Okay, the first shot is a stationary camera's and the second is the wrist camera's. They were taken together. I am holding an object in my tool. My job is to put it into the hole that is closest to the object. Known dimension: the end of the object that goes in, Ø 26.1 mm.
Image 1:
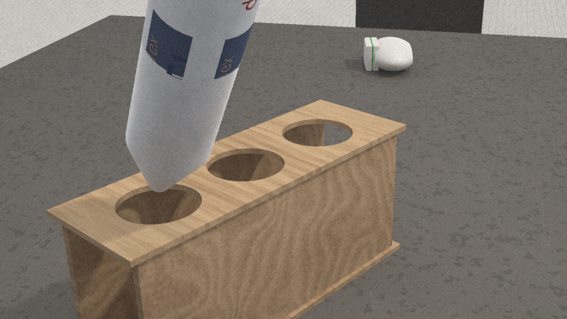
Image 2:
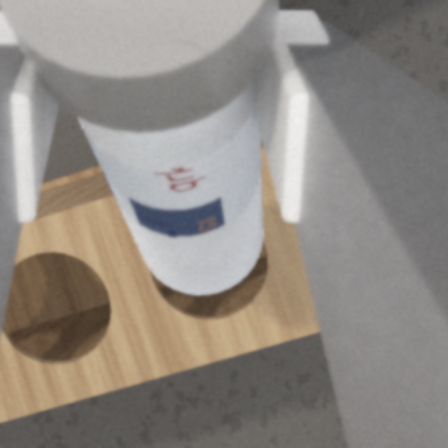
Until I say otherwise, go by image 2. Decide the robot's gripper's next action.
Tilt the object's rear end 5° right and 31° away from the camera, pivoting on its leading end. Shift the object 0.23 cm away from the camera. Then guide it straight in.
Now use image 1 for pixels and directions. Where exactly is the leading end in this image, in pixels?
(158, 184)
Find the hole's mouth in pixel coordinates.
(158, 202)
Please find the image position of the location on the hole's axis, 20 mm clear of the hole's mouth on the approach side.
(152, 147)
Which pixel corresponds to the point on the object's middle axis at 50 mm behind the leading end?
(184, 80)
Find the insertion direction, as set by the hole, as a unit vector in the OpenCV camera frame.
[0.02, 0.91, 0.41]
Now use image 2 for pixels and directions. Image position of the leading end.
(207, 262)
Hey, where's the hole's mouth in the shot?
(208, 262)
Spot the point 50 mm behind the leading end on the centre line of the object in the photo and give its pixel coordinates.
(190, 190)
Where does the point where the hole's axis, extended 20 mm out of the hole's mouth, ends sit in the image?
(206, 288)
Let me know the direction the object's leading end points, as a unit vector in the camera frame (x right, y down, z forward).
[0.12, 0.43, 0.89]
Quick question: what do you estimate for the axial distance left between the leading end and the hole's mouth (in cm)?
0.80 cm
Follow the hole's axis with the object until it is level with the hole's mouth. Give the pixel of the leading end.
(208, 253)
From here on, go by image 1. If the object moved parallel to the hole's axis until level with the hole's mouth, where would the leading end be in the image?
(160, 205)
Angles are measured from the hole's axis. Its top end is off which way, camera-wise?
Toward the camera.
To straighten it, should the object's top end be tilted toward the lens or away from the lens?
Away from the lens, 30 degrees.
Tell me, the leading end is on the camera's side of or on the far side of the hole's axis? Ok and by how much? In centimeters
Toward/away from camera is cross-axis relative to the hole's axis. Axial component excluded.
camera's side, 0.22 cm
